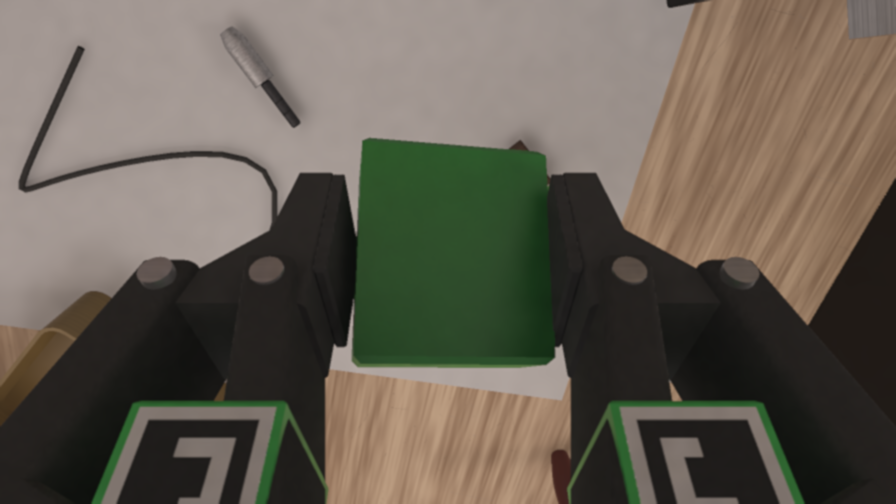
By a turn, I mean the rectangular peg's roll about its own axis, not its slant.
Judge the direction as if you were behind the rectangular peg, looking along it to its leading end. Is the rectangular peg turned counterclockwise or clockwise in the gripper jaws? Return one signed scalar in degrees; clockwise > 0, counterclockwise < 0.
+11
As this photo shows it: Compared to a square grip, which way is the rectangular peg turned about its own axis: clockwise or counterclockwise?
clockwise
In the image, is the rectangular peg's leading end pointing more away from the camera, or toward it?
away
